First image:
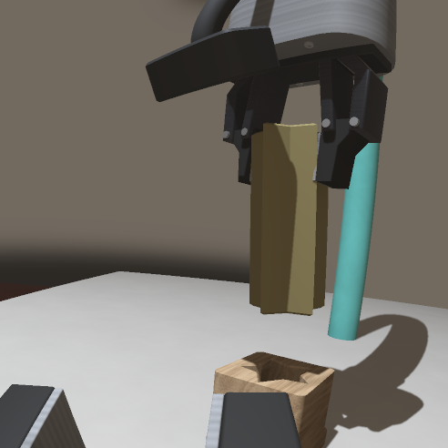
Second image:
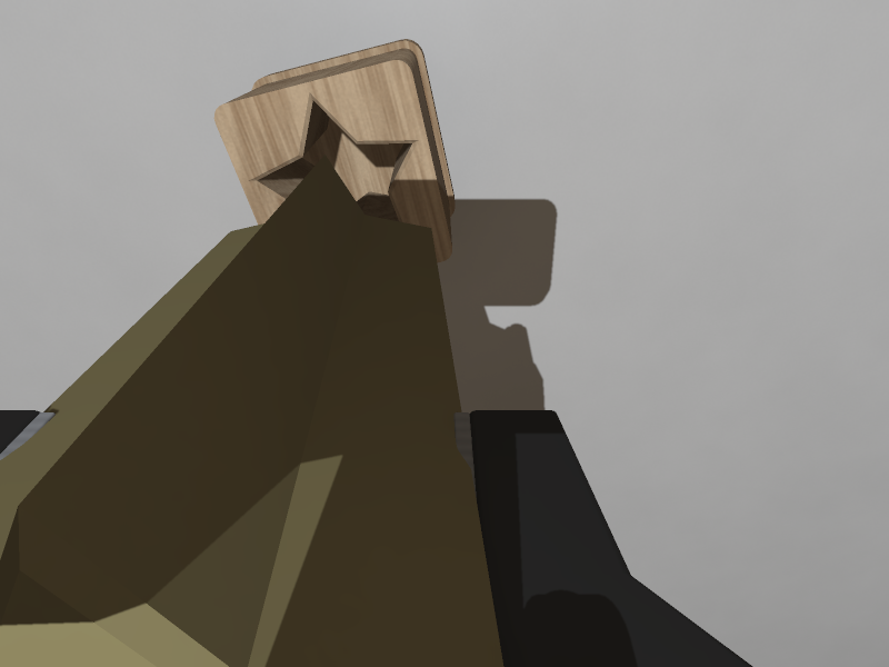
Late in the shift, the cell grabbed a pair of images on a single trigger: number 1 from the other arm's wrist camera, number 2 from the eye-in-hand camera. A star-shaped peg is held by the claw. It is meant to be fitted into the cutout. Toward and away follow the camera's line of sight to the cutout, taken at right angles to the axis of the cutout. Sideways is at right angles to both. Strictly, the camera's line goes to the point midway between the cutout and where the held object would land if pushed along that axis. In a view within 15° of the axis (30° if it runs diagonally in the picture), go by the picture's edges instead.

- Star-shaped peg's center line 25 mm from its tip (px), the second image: (319, 303)
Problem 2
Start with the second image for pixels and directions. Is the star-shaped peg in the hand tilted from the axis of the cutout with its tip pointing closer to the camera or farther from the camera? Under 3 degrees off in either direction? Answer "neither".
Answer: Farther
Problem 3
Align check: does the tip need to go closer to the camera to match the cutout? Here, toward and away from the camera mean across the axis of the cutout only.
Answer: Yes
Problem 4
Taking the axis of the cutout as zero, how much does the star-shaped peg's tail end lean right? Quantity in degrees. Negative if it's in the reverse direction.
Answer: 0
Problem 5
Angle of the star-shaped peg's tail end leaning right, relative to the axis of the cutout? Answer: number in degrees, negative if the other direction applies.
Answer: 0
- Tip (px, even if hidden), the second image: (335, 258)
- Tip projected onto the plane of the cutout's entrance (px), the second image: (354, 208)
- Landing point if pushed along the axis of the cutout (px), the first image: (279, 367)
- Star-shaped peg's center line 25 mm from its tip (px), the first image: (288, 263)
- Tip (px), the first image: (286, 308)
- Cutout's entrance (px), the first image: (278, 370)
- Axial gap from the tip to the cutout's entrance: 33.9 mm
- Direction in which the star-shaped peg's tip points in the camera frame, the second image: [-0.05, -0.44, 0.90]
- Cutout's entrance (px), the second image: (341, 189)
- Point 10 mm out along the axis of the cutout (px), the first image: (280, 353)
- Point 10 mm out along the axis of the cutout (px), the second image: (335, 200)
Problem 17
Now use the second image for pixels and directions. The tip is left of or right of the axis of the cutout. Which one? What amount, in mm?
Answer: 5.5 mm right
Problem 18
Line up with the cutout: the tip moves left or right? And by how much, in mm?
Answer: 5.5 mm left
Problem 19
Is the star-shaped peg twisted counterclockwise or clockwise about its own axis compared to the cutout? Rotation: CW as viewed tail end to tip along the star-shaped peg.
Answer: Clockwise
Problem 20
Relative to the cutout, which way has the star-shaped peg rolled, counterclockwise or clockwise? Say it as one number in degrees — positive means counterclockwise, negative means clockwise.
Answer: -13
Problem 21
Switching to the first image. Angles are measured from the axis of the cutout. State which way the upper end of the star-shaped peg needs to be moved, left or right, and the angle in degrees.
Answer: Right, 5 degrees
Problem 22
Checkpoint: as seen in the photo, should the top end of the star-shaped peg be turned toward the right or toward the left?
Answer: right
